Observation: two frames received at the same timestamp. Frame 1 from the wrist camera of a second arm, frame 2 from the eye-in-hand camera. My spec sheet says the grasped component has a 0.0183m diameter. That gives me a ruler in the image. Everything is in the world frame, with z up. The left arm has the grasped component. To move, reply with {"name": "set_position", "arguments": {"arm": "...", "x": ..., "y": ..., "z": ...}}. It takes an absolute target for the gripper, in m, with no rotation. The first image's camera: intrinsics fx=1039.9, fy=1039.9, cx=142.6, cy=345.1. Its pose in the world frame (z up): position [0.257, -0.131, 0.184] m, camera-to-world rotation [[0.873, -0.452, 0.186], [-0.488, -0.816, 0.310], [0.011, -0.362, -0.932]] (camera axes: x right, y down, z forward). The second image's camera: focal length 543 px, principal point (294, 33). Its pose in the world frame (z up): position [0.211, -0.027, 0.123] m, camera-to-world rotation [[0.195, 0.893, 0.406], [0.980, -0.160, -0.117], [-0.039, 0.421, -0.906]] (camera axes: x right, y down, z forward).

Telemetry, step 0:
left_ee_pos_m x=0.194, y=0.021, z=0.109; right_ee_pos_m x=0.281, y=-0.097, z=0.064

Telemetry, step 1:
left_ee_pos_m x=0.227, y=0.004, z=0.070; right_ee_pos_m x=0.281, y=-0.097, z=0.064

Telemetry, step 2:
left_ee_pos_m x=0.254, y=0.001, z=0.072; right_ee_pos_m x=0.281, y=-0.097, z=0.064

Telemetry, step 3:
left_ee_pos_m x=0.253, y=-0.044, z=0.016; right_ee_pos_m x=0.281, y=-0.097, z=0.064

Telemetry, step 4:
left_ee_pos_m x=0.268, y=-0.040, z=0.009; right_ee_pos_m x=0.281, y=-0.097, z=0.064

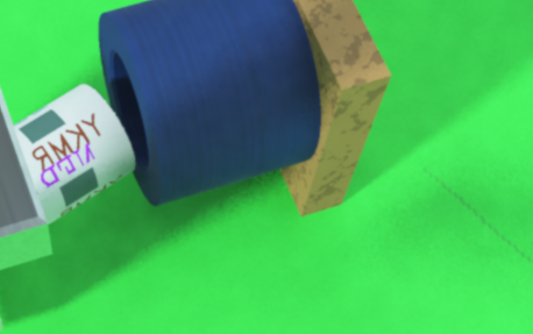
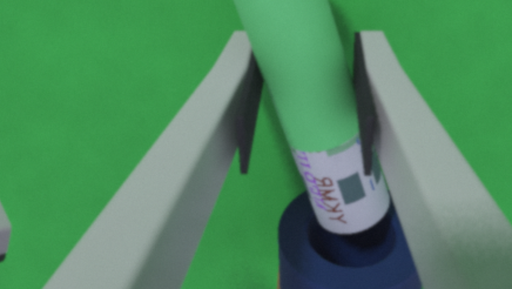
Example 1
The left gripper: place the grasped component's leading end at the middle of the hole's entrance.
{"name": "set_position", "arguments": {"arm": "left", "x": 0.272, "y": -0.041, "z": 0.013}}
